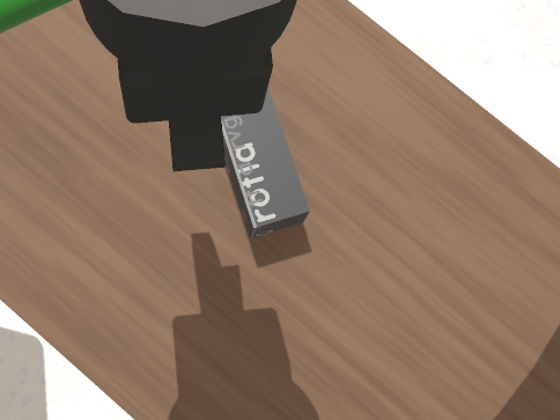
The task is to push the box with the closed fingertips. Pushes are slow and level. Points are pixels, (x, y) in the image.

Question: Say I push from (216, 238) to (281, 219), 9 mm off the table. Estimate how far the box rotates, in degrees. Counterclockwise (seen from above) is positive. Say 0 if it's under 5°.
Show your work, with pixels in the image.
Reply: In the image, it goes mostly right.
The center of mass is at (259, 164).
The push's line passes below the center of mass.
Pushing right, below the center of mass, turns it counterclockwise.
Answer: 31
